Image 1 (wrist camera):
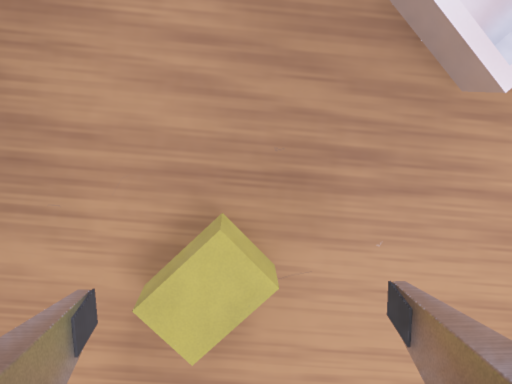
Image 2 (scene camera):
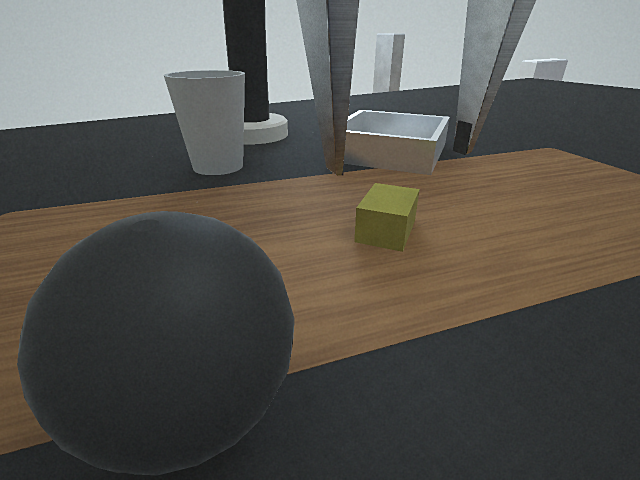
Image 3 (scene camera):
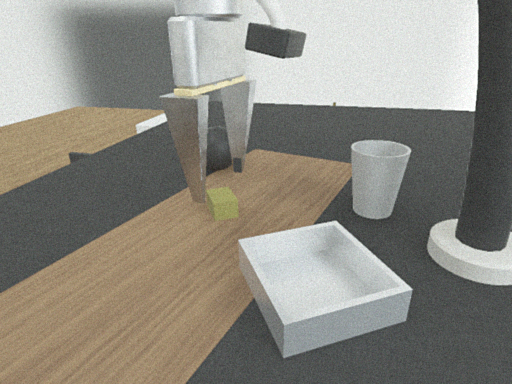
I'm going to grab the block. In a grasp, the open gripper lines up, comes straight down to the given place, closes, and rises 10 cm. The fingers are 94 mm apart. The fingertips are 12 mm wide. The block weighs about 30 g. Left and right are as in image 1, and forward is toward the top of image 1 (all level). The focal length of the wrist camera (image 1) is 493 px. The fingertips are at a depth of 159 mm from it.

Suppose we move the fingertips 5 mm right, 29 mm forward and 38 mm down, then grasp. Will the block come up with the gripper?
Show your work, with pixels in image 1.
Open fingertips: (131, 192) and (373, 187)
Their height above the table: 5 mm
Way in: clear.
Between the pads: nothing. They close 4 mm to the side of it.
Answer: No
